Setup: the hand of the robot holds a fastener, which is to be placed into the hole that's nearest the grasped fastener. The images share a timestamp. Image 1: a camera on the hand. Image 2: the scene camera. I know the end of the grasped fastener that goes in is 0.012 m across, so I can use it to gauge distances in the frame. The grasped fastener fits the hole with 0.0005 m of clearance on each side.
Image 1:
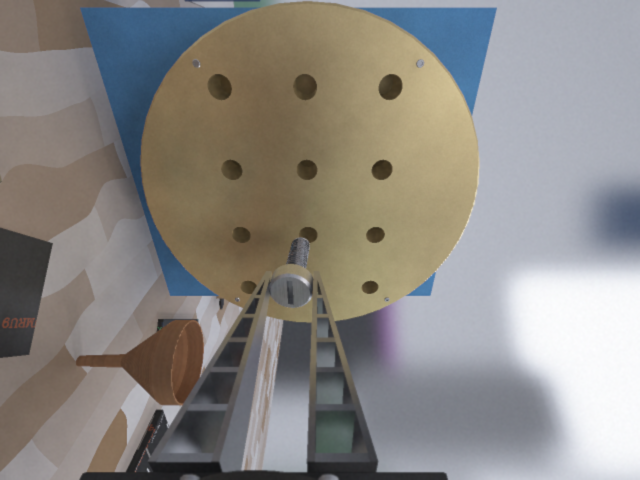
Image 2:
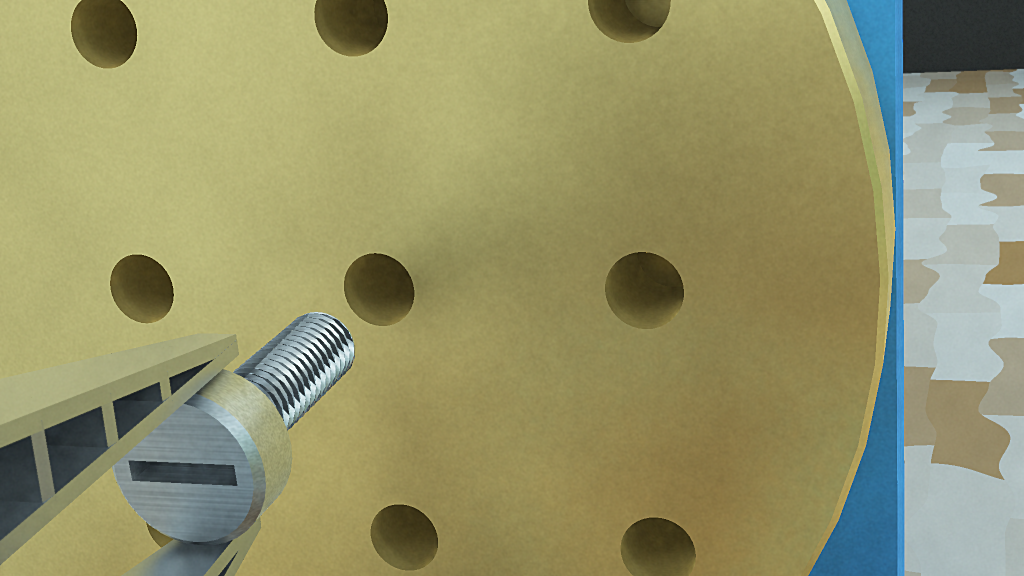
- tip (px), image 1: (300, 244)
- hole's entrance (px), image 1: (308, 235)
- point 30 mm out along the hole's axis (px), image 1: (306, 259)
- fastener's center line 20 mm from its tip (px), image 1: (296, 262)
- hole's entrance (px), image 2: (378, 289)
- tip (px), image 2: (322, 344)
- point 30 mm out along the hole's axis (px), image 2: (305, 342)
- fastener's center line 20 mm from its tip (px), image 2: (269, 393)
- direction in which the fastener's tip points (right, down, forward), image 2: [0.28, -0.33, 0.90]
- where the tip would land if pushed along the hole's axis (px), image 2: (364, 313)
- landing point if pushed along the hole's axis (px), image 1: (302, 231)
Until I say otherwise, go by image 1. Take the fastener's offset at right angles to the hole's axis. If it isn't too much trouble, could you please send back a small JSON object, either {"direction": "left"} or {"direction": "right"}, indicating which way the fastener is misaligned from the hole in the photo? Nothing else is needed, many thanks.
{"direction": "left"}
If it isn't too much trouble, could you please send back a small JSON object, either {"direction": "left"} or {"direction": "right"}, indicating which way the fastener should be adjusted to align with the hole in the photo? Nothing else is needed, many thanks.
{"direction": "right"}
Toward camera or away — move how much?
3 mm away from the camera.
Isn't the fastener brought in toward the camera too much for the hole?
Yes
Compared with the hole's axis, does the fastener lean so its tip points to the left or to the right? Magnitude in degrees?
right, 4°
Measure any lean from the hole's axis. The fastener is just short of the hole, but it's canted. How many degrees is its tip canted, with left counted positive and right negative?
-4°
